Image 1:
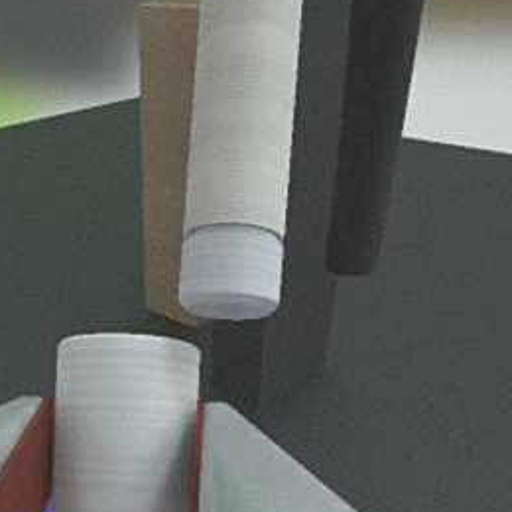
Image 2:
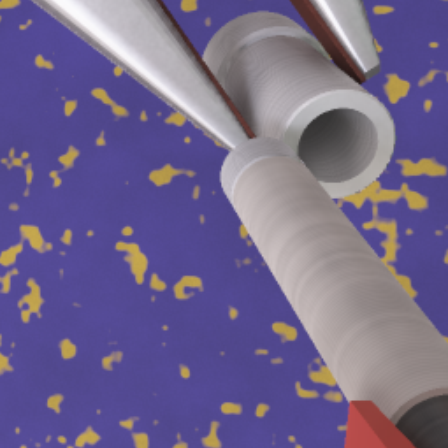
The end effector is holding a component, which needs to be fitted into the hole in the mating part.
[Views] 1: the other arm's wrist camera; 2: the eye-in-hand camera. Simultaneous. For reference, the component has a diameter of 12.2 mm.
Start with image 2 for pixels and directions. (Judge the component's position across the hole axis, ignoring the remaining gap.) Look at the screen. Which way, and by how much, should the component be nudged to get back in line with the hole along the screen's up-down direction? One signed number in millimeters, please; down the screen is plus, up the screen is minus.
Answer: -3 mm
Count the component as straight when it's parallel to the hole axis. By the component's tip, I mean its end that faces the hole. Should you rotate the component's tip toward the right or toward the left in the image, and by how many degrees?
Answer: Toward the left, 3°
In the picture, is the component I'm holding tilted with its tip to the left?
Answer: No
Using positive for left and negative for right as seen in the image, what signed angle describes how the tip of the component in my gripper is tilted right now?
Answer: -3°
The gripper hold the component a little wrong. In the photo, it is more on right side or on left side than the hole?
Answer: Left side
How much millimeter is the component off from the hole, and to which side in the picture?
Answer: 14 mm to the left
